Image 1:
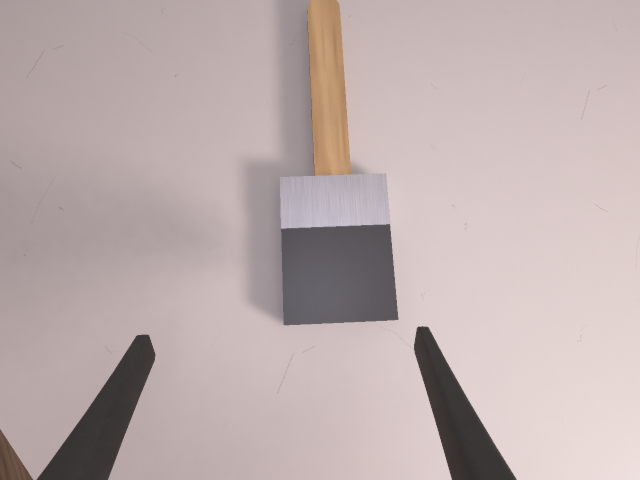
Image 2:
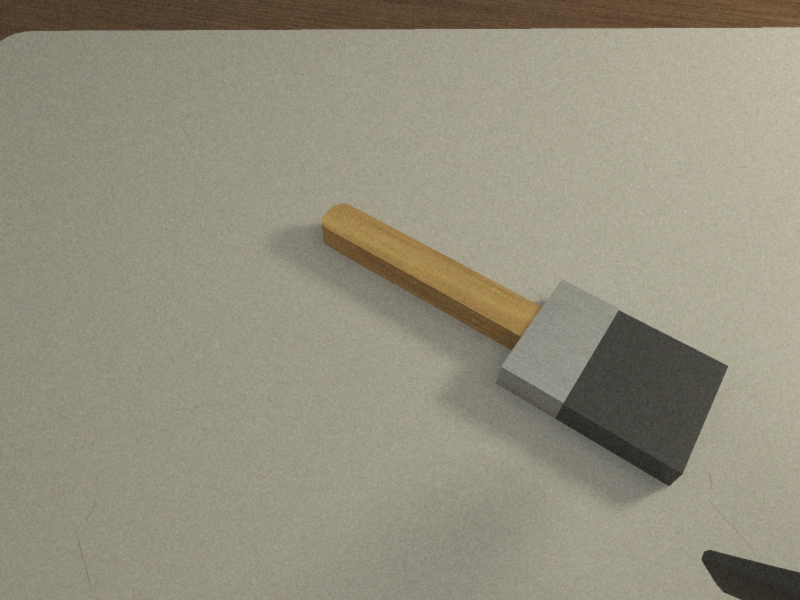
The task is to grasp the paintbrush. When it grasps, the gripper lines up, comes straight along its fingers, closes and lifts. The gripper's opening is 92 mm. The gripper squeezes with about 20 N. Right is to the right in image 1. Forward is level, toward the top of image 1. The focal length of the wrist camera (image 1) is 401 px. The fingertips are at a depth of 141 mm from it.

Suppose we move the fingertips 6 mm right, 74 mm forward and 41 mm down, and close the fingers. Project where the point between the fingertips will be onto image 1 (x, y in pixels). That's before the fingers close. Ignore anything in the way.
[305, 184]

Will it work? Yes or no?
Yes

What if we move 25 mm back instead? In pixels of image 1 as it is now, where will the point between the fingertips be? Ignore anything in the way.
[283, 418]

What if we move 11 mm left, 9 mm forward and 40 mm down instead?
[266, 318]

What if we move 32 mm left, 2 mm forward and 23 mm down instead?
[208, 335]

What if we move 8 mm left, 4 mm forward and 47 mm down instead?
[274, 331]
